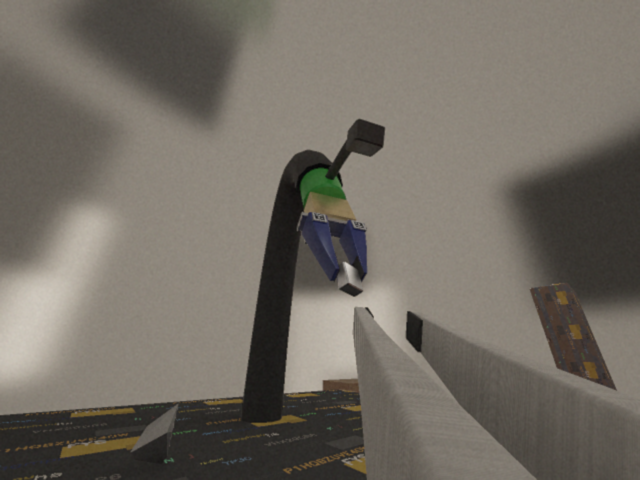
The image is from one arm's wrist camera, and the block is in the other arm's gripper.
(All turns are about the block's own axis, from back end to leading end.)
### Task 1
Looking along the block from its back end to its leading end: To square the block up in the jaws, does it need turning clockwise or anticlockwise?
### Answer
clockwise
